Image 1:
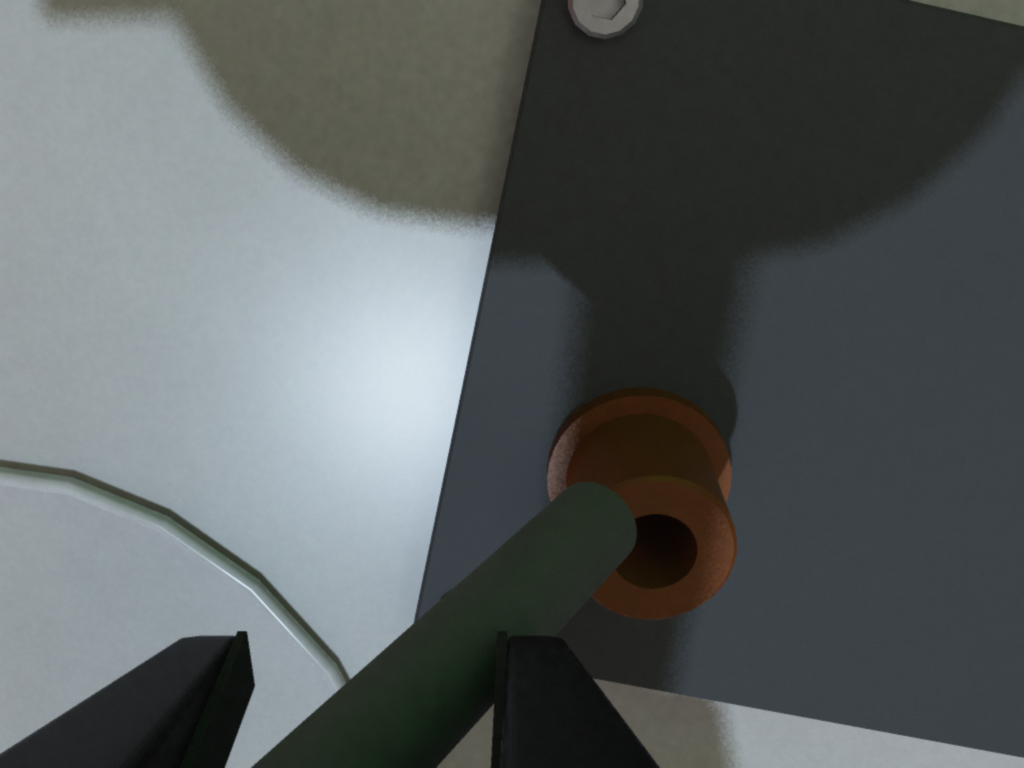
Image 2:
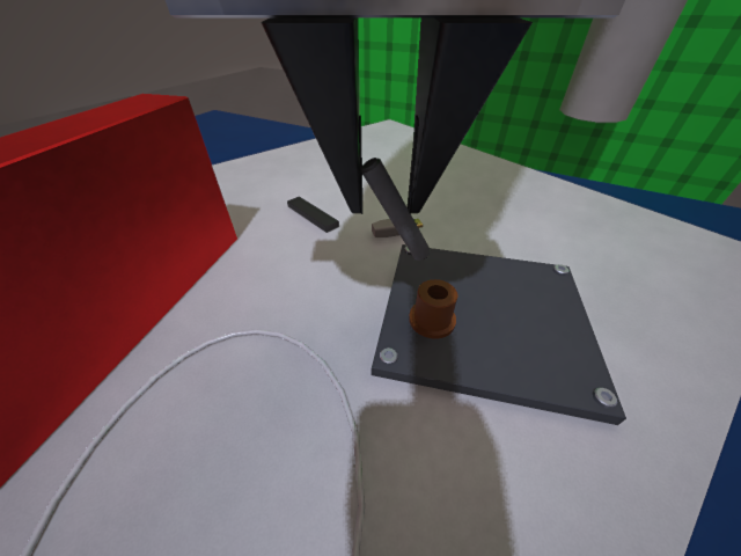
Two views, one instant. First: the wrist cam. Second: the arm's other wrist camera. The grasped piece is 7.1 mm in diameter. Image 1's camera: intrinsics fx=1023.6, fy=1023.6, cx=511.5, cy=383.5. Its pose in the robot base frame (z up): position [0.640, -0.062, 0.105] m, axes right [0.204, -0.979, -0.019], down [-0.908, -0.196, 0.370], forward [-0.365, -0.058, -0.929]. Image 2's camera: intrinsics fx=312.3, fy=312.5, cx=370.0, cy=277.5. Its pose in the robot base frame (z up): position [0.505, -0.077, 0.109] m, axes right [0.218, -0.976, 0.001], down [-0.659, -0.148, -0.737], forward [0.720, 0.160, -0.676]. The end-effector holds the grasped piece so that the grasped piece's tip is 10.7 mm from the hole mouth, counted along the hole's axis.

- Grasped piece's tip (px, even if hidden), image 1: (600, 518)
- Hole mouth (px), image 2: (437, 292)
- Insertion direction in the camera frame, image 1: [0.02, -0.37, 0.93]
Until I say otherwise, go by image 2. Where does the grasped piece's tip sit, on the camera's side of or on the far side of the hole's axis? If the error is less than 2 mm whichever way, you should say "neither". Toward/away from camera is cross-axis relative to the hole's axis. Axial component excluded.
Far side
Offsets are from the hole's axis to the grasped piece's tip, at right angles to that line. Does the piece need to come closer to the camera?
Yes.
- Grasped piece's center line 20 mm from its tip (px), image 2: (400, 216)
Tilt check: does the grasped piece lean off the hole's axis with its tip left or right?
Right
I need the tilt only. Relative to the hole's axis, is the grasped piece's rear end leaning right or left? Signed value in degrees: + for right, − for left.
-29
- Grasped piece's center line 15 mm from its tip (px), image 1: (502, 614)
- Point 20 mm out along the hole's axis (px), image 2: (446, 251)
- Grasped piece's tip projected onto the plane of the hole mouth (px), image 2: (419, 275)
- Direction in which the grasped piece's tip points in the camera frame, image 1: [0.51, -0.34, 0.79]
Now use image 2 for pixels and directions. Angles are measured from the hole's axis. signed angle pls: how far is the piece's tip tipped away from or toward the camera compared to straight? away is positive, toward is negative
+9°
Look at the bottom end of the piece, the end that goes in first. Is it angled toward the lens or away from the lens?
away
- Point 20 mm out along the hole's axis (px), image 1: (683, 691)
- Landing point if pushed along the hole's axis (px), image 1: (593, 459)
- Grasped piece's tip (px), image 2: (422, 255)
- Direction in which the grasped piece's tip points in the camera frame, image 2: [0.50, 0.63, 0.60]
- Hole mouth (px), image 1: (654, 551)
